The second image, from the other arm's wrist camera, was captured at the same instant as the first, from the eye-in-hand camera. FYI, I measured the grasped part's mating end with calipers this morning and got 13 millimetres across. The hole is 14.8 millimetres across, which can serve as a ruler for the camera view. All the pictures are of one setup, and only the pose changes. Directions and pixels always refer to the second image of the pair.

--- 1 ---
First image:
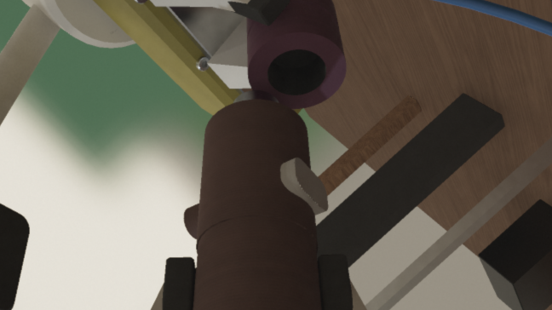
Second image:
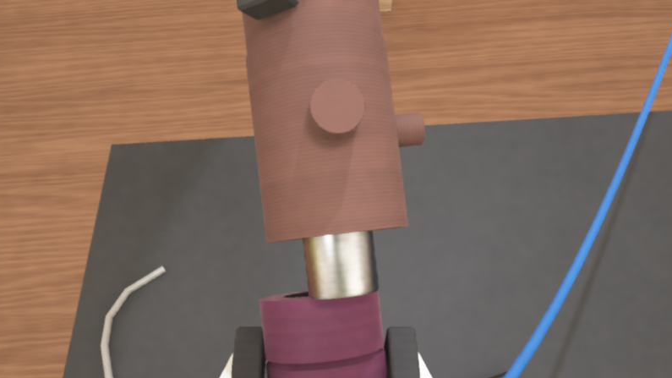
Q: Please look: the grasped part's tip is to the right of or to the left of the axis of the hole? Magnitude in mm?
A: 5.0 mm right
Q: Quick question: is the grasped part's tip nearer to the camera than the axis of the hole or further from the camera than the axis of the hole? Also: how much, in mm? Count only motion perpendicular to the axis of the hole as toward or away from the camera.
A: 14.4 mm nearer
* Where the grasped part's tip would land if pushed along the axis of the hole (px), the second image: (344, 295)

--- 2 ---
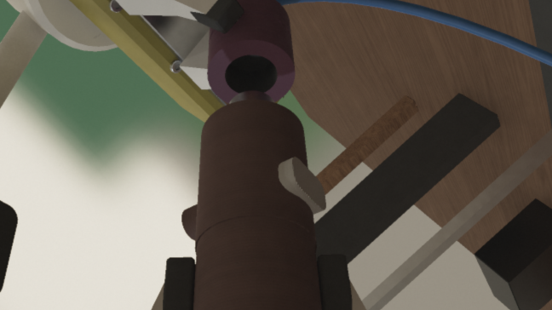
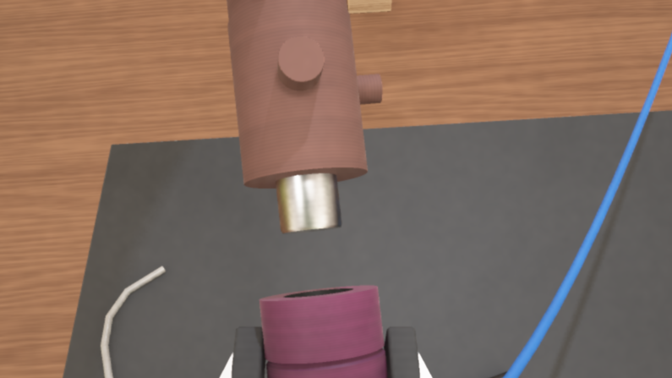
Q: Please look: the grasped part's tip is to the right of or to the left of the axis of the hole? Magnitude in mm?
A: 0.0 mm
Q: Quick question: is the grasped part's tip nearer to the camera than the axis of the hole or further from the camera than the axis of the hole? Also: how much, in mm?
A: 0.0 mm
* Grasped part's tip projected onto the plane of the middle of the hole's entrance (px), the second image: (318, 292)

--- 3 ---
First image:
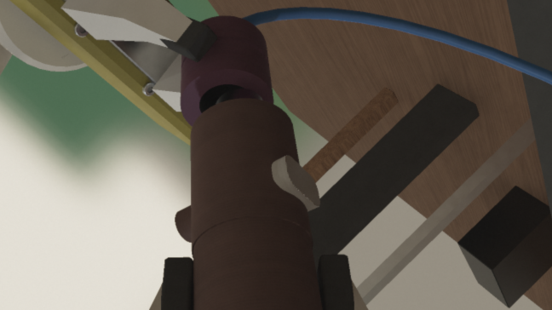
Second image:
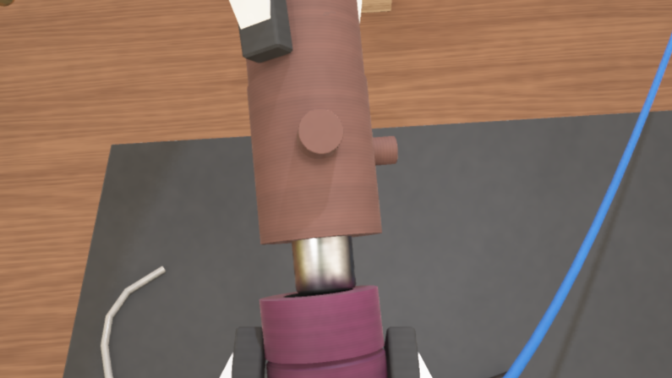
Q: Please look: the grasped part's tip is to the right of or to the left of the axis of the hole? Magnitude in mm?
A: 1.7 mm right
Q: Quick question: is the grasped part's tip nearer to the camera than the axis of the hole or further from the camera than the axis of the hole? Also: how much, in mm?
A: 2.8 mm further
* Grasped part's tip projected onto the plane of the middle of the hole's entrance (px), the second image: (326, 290)

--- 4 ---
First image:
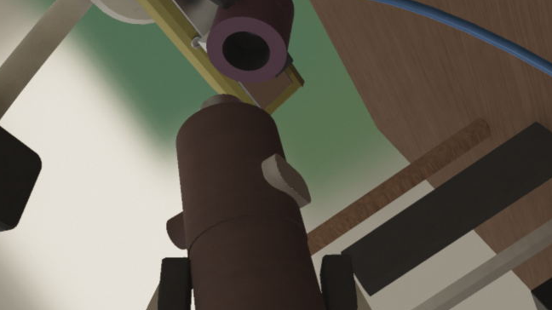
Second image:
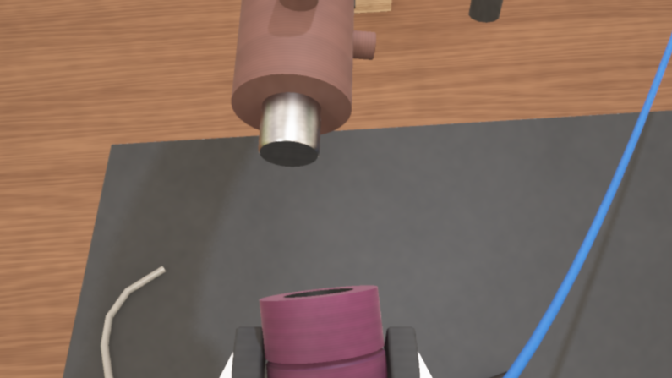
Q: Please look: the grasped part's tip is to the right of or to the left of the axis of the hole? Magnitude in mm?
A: 3.1 mm left
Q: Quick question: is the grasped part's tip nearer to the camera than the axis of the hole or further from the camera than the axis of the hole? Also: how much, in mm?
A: 0.2 mm nearer
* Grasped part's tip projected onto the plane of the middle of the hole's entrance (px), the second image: (303, 294)

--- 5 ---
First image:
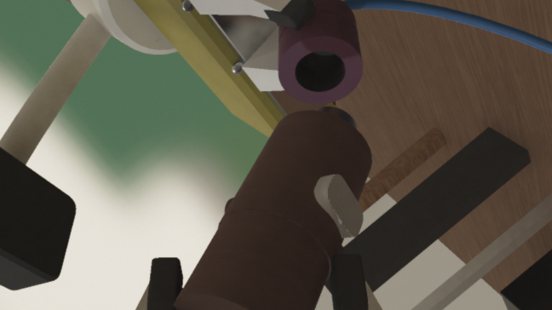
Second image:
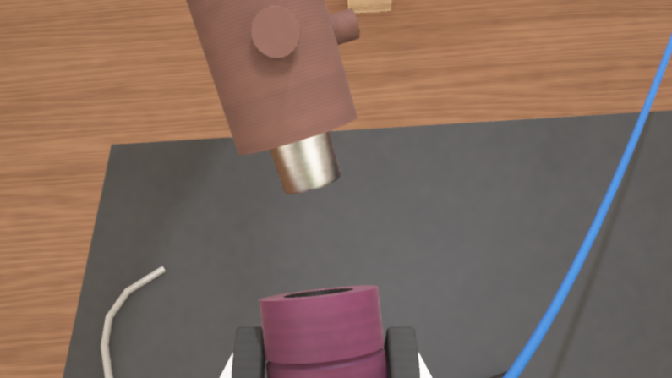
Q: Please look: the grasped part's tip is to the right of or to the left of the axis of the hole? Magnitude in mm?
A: 1.3 mm right
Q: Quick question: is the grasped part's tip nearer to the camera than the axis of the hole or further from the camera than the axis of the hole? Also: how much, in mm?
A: 2.3 mm further
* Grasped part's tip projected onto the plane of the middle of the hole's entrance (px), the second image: (324, 291)
